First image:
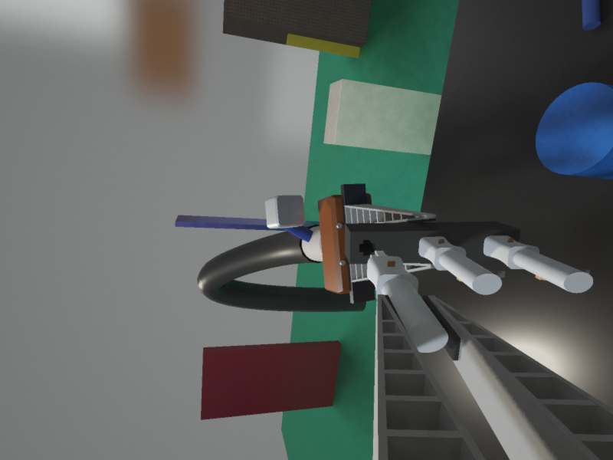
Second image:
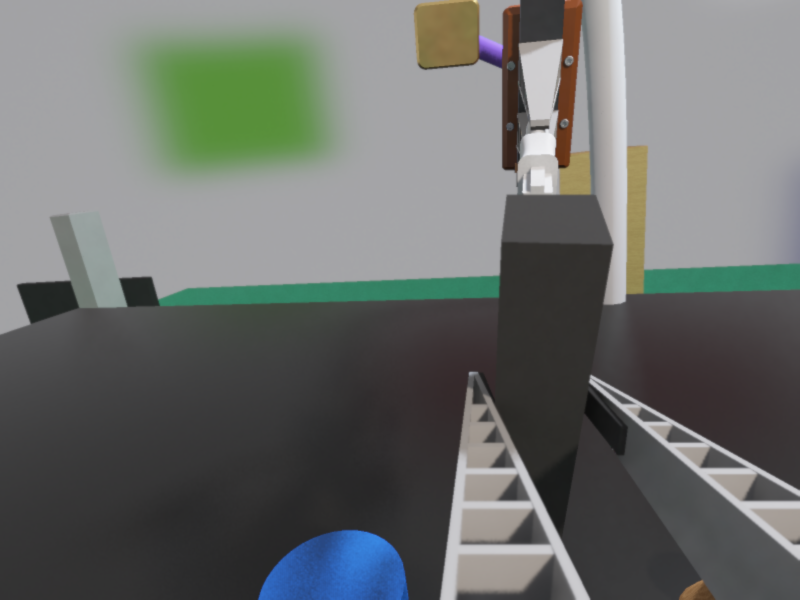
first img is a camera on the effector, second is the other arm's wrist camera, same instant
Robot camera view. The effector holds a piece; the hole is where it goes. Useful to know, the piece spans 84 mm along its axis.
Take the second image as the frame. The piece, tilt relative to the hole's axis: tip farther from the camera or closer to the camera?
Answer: Farther

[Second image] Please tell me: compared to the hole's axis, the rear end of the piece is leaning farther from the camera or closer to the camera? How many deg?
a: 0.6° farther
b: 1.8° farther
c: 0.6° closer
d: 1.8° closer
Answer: d

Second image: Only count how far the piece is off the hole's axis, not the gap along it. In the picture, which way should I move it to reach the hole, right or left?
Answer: right

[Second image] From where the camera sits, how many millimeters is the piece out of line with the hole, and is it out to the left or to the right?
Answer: 2 mm, to the left

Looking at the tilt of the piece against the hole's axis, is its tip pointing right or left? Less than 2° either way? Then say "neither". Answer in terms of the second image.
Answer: neither

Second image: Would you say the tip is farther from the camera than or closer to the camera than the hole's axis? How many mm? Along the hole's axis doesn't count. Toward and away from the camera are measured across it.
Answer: 0 mm

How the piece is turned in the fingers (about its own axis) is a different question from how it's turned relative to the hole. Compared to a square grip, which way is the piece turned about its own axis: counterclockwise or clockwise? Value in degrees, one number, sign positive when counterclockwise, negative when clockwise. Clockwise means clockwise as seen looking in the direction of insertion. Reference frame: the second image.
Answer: 0.0

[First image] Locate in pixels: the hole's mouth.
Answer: (367, 247)

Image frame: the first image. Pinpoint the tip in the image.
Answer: (378, 258)

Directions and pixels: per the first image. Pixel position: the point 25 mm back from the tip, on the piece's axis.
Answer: (387, 273)

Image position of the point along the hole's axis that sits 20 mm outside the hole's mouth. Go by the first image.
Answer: (373, 256)

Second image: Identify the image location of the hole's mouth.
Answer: (546, 236)

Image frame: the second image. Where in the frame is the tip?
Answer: (537, 199)

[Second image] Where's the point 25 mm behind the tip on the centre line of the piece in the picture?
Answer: (537, 172)

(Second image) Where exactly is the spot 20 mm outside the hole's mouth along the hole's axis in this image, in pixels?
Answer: (544, 208)

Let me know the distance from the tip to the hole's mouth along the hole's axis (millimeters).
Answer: 30

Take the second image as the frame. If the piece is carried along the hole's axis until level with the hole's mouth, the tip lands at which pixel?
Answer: (538, 238)

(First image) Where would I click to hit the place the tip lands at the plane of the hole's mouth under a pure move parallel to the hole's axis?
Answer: (368, 245)

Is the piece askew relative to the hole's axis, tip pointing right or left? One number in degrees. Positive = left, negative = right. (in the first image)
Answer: -1.9

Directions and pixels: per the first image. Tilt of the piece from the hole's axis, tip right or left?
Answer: Right
